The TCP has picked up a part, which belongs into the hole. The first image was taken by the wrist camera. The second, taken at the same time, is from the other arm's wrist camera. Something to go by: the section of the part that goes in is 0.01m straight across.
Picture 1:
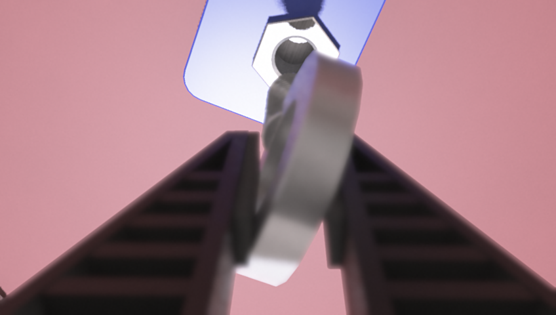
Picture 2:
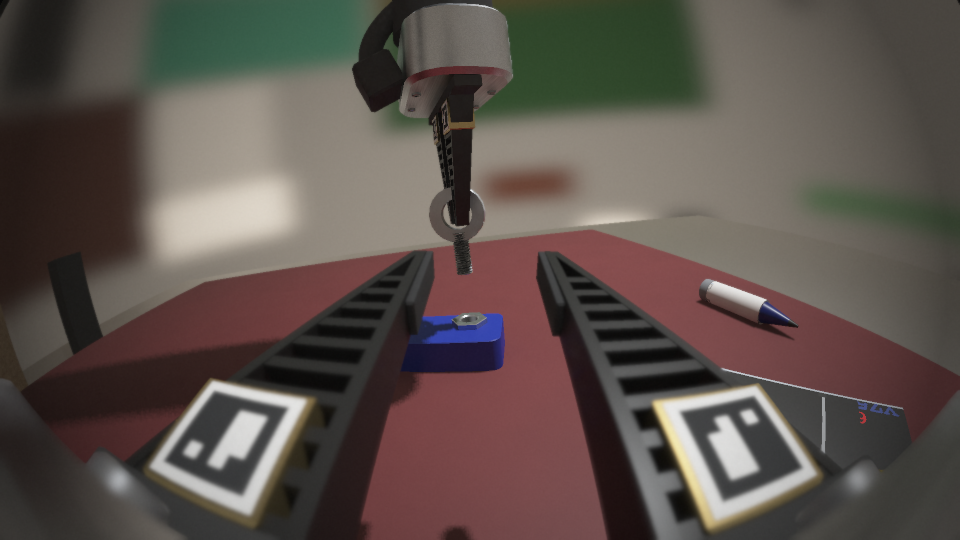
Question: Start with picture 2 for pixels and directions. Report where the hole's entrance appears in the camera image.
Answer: (469, 318)

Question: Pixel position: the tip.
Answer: (464, 273)

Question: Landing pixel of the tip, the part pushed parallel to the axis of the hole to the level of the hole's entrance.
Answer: (470, 318)

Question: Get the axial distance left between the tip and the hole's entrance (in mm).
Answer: 29.9 mm

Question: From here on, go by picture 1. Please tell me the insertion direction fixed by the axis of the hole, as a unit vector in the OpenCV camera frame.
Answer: [0.02, -0.40, 0.92]

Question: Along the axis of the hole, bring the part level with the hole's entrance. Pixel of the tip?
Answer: (291, 61)

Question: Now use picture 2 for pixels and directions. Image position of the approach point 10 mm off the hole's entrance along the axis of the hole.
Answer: (467, 303)

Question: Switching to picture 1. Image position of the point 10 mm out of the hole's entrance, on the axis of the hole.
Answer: (295, 69)

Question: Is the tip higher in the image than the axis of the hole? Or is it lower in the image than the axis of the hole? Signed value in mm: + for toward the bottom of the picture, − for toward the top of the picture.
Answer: 0.5

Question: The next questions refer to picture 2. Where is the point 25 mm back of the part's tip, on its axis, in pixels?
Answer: (459, 232)

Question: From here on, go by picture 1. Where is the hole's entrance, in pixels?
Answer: (295, 59)

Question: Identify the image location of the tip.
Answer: (291, 96)

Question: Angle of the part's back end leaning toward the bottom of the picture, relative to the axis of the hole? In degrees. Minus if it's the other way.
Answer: -0.9
